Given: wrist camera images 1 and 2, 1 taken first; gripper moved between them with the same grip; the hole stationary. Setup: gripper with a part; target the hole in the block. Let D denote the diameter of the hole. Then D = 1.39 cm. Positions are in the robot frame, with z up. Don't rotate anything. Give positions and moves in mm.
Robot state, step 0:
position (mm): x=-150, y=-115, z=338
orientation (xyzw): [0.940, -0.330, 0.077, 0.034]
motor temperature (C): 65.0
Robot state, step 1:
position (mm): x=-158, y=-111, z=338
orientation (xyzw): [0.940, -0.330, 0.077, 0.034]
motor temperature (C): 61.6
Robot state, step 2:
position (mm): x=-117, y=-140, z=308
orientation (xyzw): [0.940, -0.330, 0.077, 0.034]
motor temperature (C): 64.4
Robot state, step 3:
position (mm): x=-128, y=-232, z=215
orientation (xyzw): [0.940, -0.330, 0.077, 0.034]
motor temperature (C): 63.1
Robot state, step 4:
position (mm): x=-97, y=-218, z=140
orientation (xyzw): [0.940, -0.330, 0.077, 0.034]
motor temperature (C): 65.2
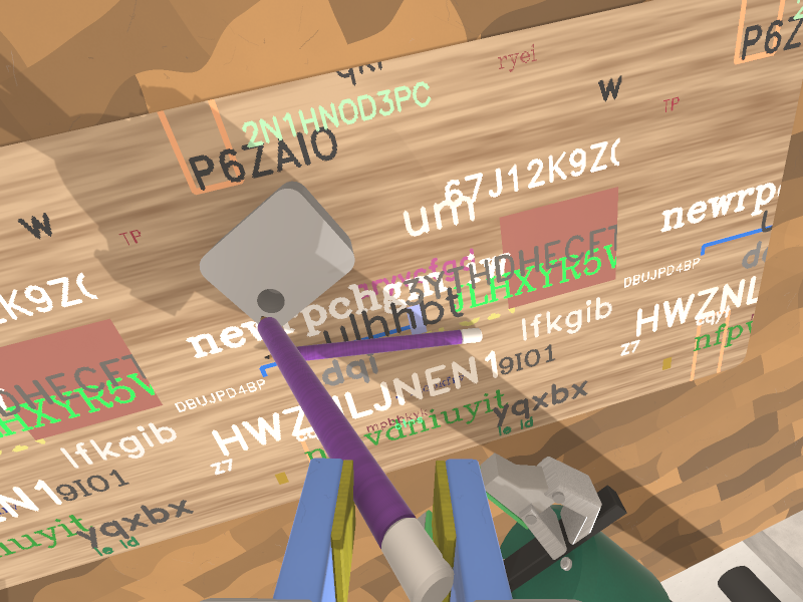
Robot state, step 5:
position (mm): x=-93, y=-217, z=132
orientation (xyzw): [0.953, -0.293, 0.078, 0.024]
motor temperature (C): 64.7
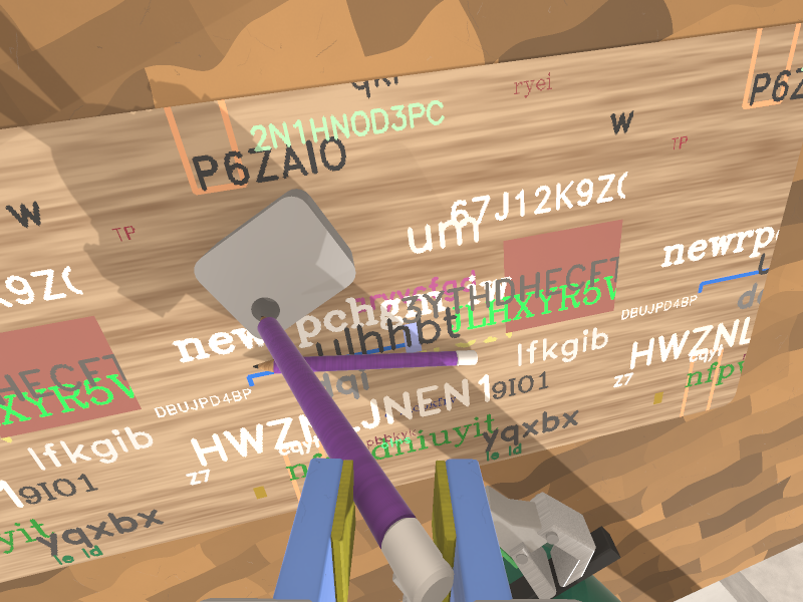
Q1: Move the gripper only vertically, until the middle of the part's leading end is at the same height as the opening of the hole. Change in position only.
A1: x=0, y=0, z=-10

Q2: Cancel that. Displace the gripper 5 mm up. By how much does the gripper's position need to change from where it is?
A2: x=0, y=0, z=5

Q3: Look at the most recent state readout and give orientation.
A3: [0.953, -0.293, 0.078, 0.024]
